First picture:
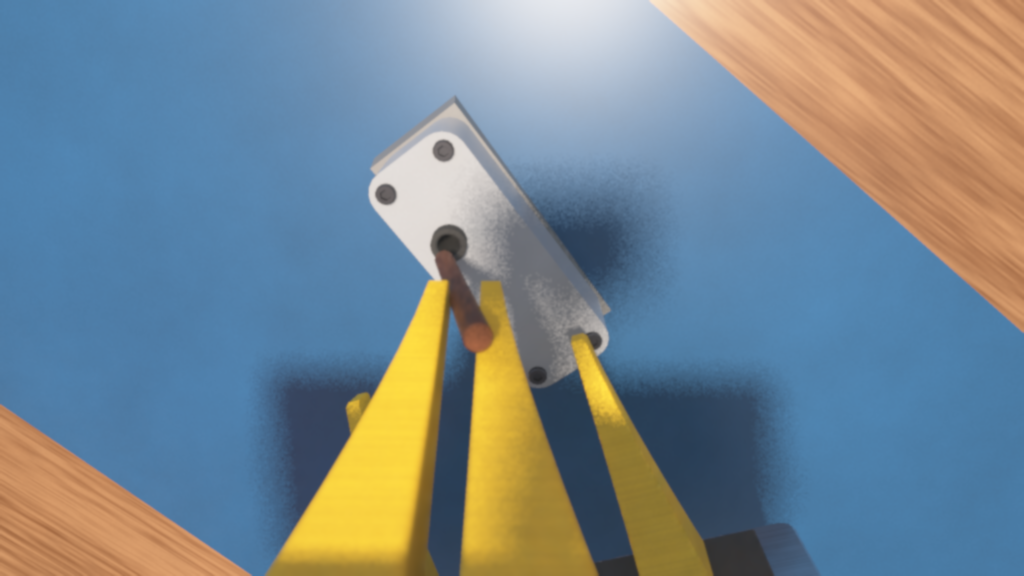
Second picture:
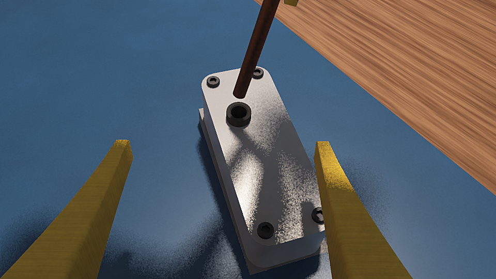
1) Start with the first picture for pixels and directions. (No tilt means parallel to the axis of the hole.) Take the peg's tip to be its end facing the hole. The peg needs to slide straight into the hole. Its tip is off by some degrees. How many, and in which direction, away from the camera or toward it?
13 degrees, away from the camera.

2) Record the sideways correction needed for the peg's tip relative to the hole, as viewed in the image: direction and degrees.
Right, 7°
